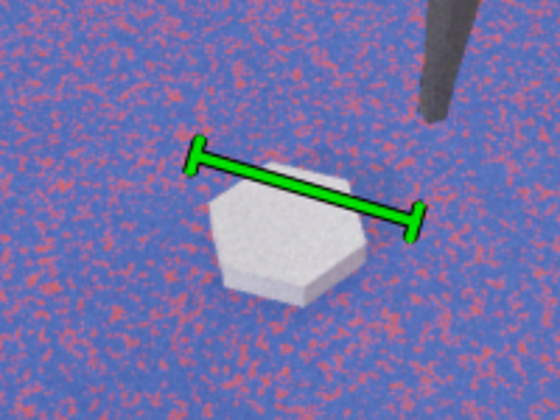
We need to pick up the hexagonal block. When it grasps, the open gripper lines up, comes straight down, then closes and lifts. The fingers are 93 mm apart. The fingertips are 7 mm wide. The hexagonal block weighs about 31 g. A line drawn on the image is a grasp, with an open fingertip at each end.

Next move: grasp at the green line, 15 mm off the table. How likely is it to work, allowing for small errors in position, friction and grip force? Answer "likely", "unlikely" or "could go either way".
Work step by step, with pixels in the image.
Open fingertips: (195, 155) and (415, 222)
Way in: clear.
Between the pads: nothing. They close 2 mm short of it.
Answer: unlikely
